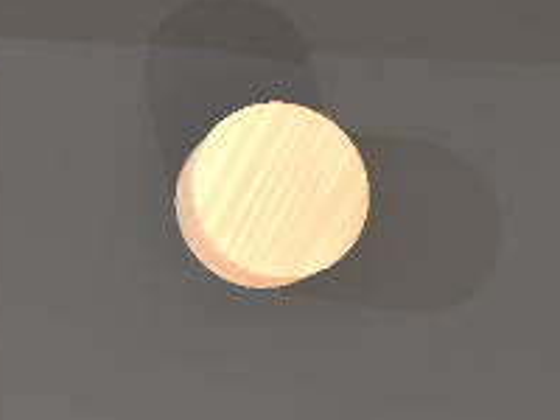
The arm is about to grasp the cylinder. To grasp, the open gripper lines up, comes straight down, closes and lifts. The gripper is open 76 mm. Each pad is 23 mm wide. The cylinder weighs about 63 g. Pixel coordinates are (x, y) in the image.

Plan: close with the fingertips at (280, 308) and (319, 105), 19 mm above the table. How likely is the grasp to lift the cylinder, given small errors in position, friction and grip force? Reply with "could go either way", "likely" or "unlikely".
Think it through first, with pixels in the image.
Way in: clear.
The fingers overlap it by 15 mm from their tips.
Width at the pads: 61 mm
Once gripped, the pads press on it head-on.
Weight: about 63 g
Center of mass: (269, 196), 11 mm horizontally from the middle of where it's gripped
The pads can hold that.
Answer: likely
